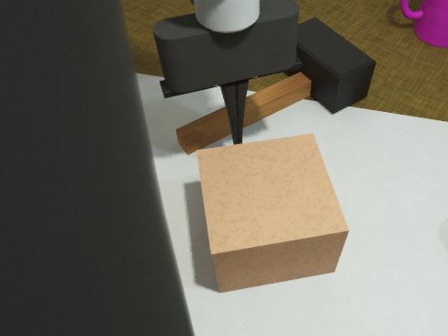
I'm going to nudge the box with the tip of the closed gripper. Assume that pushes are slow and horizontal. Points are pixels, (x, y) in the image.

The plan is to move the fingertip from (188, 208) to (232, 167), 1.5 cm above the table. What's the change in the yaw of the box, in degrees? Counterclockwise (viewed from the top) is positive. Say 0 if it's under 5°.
-25
